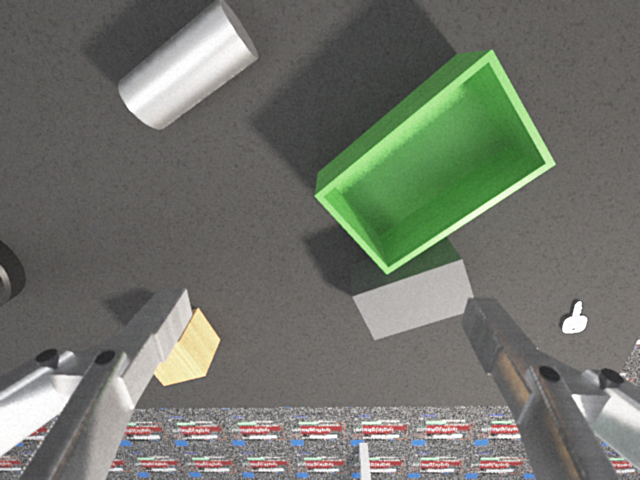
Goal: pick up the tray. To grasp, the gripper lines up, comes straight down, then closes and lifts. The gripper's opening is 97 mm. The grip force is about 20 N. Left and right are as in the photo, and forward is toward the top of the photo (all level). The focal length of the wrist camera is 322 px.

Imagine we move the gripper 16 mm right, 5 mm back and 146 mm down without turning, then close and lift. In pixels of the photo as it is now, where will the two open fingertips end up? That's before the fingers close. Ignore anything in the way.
(286, 185) and (414, 188)

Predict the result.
It's held firmly, and lifts cleanly.
